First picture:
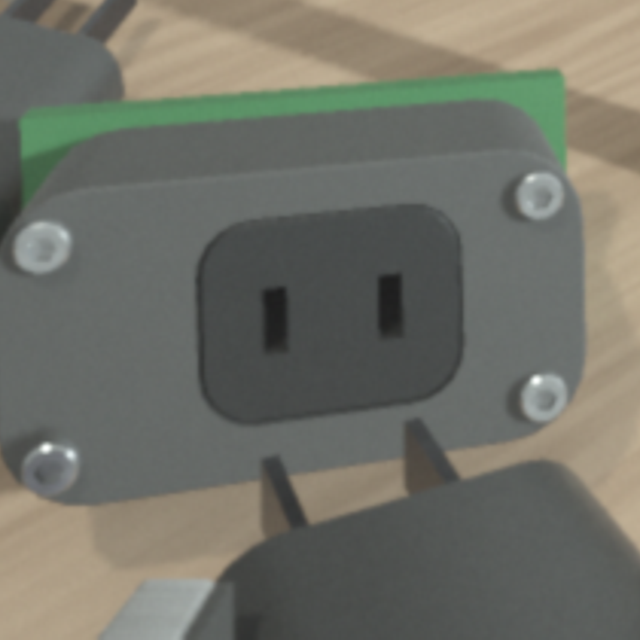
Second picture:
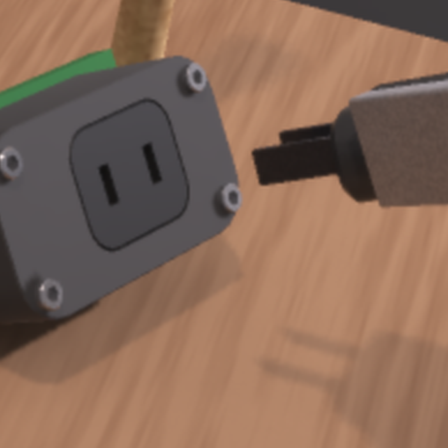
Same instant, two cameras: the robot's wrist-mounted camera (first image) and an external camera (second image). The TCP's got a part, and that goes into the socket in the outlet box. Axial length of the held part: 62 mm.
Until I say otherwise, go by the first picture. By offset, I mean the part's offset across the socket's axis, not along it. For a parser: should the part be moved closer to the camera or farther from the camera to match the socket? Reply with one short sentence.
It should be moved closer to the camera.
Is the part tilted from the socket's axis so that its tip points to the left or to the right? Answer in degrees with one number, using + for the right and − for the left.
-15
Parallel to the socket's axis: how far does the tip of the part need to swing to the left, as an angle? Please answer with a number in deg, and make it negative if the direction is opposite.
-15
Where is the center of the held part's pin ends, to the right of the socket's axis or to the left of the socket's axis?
Right
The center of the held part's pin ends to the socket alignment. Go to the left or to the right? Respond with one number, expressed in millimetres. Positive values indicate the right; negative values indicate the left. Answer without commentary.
-0.9
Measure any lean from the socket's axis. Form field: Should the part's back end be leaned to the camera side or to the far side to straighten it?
The back end should be leaned 2° to the camera side.
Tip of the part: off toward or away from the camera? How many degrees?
Toward, 2°
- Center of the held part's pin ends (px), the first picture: [342, 469]
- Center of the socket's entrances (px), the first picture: [333, 313]
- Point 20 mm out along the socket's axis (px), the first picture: [332, 398]
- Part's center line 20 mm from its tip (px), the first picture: [413, 605]
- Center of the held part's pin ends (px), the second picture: [269, 158]
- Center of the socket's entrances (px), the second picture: [130, 174]
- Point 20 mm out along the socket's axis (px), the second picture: [214, 162]
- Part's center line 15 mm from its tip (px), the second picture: [351, 145]
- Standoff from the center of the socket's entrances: 31.6 mm
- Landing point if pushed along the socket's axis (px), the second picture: [134, 177]
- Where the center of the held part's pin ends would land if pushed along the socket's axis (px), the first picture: [341, 320]
